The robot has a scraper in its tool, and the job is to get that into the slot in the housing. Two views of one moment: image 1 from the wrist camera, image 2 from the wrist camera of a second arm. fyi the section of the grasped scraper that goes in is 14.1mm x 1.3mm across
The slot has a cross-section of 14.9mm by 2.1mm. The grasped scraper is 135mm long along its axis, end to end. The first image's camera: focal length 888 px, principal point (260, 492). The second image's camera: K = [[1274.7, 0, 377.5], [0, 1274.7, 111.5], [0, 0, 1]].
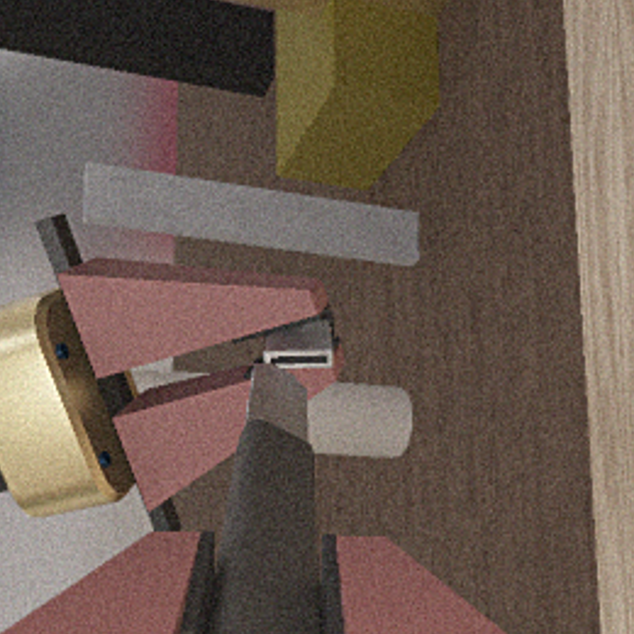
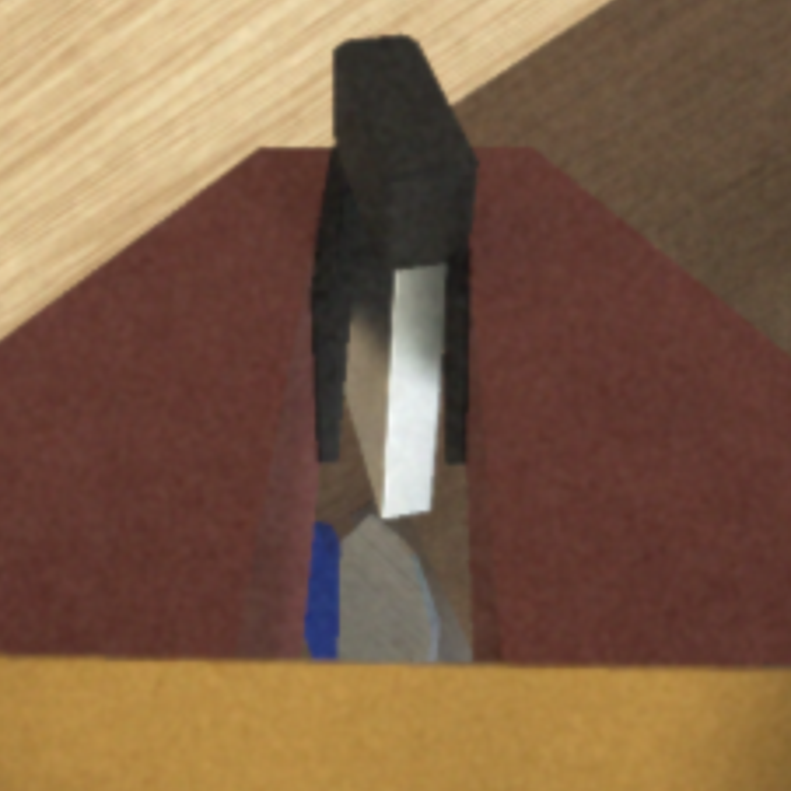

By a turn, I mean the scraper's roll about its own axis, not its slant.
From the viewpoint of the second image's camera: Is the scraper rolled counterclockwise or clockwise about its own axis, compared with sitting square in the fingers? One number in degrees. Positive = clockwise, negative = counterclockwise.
-26.4
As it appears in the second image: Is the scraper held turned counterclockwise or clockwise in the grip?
counterclockwise
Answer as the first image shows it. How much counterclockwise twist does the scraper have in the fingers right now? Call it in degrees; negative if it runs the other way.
-26.4
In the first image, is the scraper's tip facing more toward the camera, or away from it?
away
